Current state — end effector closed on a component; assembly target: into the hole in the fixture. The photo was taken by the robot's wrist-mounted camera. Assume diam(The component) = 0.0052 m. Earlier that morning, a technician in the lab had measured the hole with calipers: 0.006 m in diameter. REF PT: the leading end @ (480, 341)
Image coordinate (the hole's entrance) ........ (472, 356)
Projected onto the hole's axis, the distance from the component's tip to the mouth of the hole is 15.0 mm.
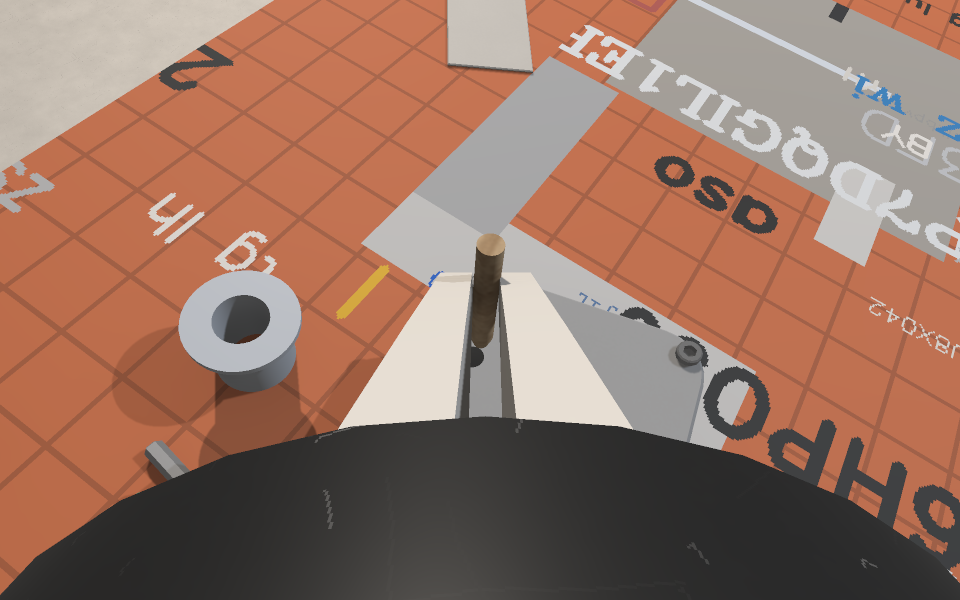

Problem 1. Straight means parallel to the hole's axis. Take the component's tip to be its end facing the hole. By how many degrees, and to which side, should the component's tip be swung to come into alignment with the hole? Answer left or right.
3 degrees, right
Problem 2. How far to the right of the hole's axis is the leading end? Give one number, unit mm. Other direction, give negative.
2
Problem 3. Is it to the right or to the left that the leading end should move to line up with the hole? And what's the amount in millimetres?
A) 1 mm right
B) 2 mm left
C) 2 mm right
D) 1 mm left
B
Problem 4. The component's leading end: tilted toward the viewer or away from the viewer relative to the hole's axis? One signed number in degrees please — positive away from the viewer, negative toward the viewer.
0
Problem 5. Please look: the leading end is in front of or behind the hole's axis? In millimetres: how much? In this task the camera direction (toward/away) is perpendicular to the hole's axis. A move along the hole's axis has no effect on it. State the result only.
5 mm in front
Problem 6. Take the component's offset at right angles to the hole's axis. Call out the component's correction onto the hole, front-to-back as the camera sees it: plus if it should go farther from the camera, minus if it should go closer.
+5 mm
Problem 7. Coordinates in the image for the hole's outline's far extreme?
(471, 346)
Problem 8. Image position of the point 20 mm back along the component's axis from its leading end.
(486, 290)
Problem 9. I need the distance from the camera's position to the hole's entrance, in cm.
15.7 cm
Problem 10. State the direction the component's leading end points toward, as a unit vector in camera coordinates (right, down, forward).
[-0.06, 0.56, 0.83]
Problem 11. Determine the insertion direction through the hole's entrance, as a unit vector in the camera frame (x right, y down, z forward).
[0.00, 0.56, 0.83]
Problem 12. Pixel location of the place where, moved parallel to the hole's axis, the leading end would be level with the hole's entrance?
(481, 373)
